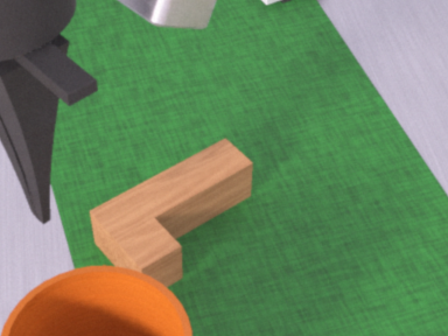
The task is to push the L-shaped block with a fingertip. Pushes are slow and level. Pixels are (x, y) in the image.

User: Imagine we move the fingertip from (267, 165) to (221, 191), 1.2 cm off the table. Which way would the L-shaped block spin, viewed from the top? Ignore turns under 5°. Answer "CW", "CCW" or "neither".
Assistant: neither
